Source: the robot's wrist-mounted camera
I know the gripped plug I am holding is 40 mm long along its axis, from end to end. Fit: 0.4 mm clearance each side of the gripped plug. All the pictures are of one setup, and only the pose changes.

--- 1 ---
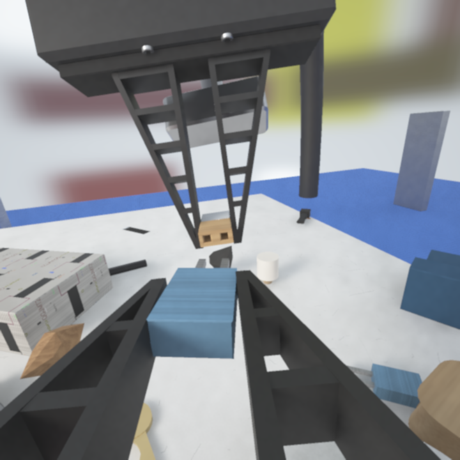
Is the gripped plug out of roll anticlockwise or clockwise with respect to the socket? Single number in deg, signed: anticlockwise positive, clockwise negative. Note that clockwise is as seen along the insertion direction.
-6
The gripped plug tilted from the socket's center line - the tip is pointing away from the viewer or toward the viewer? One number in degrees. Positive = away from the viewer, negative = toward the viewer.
4
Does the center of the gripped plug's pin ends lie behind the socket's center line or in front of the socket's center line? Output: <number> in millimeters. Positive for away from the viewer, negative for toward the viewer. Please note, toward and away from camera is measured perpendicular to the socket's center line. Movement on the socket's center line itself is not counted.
-2.8

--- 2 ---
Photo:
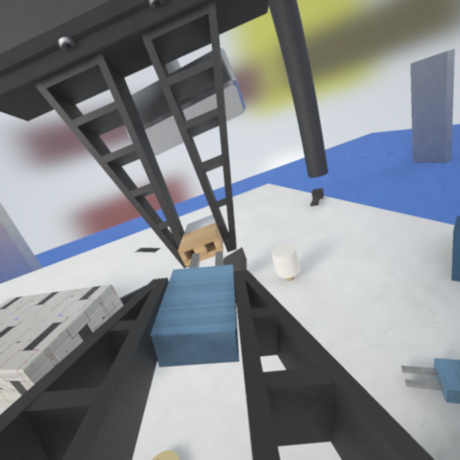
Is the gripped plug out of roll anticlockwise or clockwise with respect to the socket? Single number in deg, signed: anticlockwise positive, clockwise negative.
-16
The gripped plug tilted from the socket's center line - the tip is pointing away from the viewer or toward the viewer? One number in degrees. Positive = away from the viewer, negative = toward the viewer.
-3
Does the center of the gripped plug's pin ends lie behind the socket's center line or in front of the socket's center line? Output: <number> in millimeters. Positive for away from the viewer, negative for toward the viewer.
-1.6

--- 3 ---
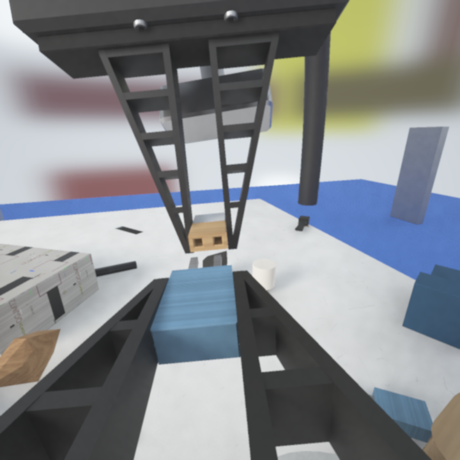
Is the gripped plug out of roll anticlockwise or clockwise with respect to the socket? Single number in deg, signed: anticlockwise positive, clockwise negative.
0
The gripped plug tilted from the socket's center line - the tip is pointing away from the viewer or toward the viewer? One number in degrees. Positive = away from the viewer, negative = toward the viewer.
0
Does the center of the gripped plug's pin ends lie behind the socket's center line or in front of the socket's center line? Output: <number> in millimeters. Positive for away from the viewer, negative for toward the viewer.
0.0

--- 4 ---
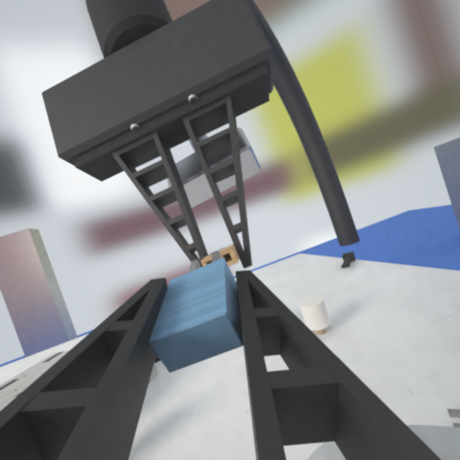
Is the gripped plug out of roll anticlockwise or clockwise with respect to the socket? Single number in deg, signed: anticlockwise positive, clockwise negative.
0
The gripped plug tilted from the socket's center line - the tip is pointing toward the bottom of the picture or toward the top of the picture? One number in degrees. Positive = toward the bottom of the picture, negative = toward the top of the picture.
-17
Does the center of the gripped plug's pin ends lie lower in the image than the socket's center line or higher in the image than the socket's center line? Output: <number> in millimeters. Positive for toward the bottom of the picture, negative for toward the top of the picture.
-4.6
